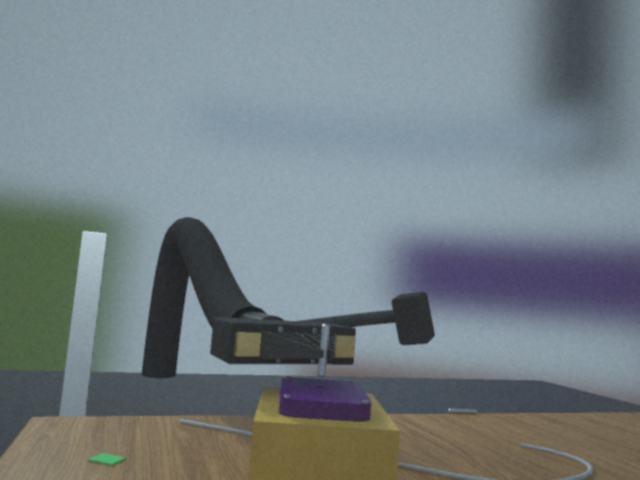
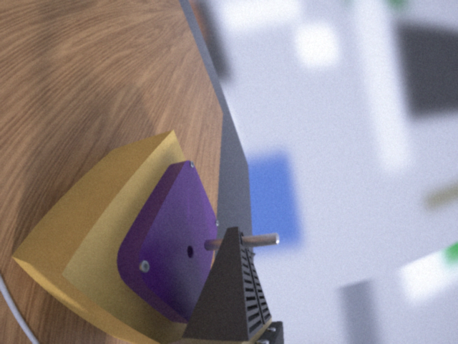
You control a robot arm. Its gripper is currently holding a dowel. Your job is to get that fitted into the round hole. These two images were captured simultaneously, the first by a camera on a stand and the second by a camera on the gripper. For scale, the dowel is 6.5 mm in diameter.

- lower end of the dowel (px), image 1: (321, 376)
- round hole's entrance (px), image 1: (319, 386)
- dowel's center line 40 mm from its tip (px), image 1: (326, 326)
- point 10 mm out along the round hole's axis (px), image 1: (320, 374)
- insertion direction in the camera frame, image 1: [-0.08, 0.99, -0.10]
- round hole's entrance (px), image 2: (190, 251)
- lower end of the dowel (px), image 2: (205, 245)
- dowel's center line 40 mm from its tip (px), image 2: (276, 238)
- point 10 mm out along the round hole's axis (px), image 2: (206, 250)
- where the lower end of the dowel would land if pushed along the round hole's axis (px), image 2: (191, 246)
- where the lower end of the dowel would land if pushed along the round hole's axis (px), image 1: (320, 387)
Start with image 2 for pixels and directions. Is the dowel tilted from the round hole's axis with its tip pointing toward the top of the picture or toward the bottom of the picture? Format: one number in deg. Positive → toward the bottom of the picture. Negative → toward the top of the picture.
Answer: -1
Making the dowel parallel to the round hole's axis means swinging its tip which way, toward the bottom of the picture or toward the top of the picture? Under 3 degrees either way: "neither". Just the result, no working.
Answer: neither
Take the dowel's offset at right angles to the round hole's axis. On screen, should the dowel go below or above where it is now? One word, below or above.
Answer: below
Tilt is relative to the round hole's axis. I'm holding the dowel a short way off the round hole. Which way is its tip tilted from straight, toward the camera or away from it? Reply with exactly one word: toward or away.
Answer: away
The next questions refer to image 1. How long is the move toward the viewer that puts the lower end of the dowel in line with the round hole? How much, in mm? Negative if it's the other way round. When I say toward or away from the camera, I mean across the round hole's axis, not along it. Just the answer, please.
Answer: -3.7
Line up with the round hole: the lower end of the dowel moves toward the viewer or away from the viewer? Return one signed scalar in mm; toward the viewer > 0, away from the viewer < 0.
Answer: -3.7
